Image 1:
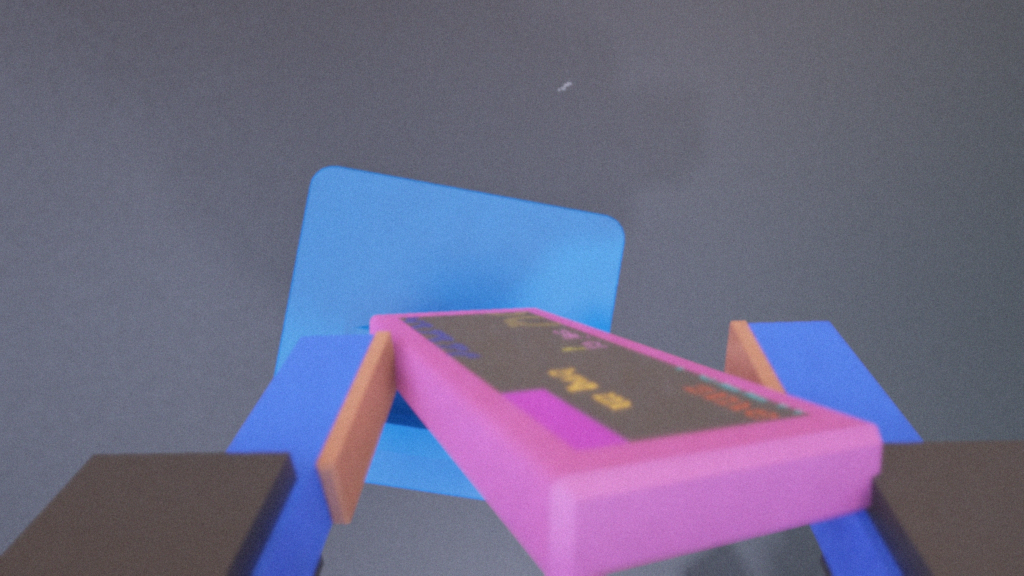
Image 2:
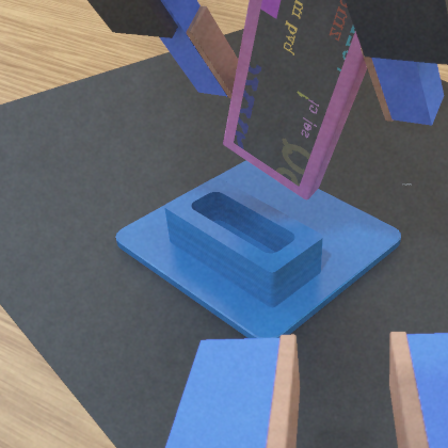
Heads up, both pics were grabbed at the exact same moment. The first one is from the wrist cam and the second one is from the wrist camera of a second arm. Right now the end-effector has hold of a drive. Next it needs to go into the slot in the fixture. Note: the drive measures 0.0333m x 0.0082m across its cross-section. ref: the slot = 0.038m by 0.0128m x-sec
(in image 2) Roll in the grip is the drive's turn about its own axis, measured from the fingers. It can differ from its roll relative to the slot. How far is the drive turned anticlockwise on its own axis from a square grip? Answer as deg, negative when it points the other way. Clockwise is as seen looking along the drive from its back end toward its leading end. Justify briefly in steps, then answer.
Across its leading end, its midline runs from (231, 141) to (309, 193)
Square in the fingers, that would run from (229, 143) to (311, 191)
So it's rolled about 4° clockwise
Answer: -4
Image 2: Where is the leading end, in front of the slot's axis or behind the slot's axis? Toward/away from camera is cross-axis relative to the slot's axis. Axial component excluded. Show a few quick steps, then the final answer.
Leading end at (270, 167), slot at (241, 220)
Gap along the axis ≈ 11.9 mm
Pushed straight in, it lands at (270, 198)
Its miss has a component of 21.9 px away from the viewer
Scale that way ≈ 1.81 px/mm
Offset = 21.9 / 1.81 = 12.1 mm
Answer: behind
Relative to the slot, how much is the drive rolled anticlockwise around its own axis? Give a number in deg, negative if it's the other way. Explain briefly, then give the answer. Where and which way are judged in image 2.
Across its leading end, its midline runs from (231, 141) to (309, 193)
Matched to the slot, that would run from (237, 137) to (304, 198)
So it's rolled about 11° anticlockwise
Answer: 11
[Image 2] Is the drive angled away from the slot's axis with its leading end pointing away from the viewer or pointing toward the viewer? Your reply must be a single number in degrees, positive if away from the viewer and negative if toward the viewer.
18
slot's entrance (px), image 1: (454, 402)
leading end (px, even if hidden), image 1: (457, 331)
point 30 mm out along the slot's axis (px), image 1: (448, 433)
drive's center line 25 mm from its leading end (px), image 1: (506, 360)
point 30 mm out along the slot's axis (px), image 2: (237, 136)
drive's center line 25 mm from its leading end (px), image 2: (286, 111)
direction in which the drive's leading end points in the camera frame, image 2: [-0.22, 0.49, 0.85]
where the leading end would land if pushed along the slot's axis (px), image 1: (458, 328)
